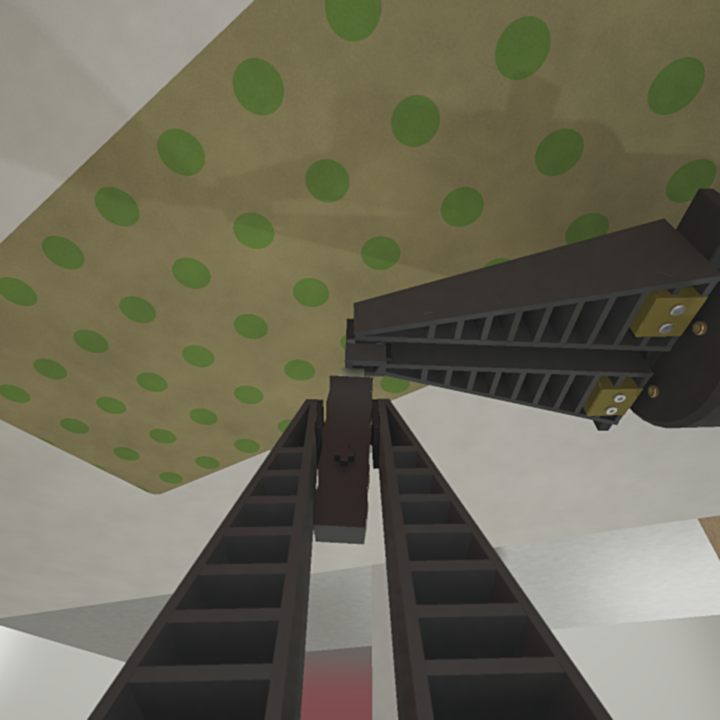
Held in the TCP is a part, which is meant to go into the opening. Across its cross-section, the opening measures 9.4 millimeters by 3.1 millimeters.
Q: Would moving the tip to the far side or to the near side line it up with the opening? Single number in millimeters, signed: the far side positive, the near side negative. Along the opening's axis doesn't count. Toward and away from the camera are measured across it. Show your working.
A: Tip at (352, 370), opening at (365, 369)
Gap along the axis ≈ 0.3 mm
Pushed straight in, it lands at (352, 369)
Its miss has a component of 0.4 px to the far side
Scale that way ≈ 1.87 px/mm
Offset = 0.4 / 1.87 = 0.2 mm
So: -0.2

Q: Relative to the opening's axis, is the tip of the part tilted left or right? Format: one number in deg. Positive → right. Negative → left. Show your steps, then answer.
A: Tip at (352, 370)
50 mm back along its center line: (342, 498)
If it were straight, that would be at (349, 497)
The difference has a component of 6.6 px left
At about 3.47 px/mm, that's 6.6 / 3.47 = 1.9 mm
Its tail end leans asin(1.9 / 50) = 2° that way, so its tip points right
So: 2

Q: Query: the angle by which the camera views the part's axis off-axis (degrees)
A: 48°

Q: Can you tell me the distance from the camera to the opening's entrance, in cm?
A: 16.6 cm

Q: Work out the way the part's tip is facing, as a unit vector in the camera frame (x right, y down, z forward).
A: [0.05, -0.73, 0.68]
